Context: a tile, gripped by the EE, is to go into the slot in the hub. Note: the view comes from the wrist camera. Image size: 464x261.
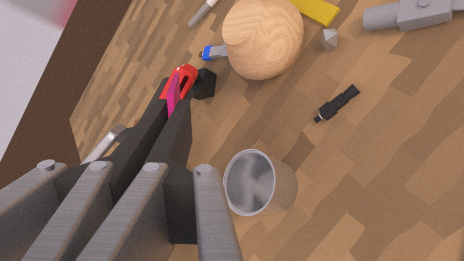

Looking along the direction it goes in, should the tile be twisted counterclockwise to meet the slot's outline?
No.
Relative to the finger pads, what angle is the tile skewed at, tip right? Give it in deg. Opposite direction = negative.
-11
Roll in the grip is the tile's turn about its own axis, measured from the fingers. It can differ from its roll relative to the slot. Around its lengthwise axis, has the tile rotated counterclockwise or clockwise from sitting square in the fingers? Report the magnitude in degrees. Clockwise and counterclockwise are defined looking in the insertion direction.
0°
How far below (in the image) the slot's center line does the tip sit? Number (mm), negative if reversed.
-2.0
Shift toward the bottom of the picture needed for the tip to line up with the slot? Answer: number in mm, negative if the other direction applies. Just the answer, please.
2.0
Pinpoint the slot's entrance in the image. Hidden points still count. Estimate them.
(178, 91)
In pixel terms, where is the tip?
(177, 91)
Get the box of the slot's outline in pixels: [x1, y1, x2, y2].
[168, 74, 189, 107]
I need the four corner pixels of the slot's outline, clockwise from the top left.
(184, 74), (189, 77), (172, 107), (168, 105)
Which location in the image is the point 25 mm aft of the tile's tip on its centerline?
(176, 97)
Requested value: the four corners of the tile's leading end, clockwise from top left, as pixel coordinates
(174, 72), (179, 72), (180, 108), (176, 108)
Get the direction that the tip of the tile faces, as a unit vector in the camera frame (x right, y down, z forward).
[-0.14, -0.29, 0.95]
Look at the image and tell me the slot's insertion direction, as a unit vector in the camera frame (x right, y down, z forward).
[-0.02, -0.28, 0.96]
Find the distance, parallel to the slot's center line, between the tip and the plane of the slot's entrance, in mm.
Unclear when looking along the axis: about 5 to 29 mm. A side view would settle it.
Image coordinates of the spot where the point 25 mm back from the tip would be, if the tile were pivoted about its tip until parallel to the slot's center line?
(171, 97)
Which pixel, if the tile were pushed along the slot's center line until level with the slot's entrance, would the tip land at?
(180, 88)
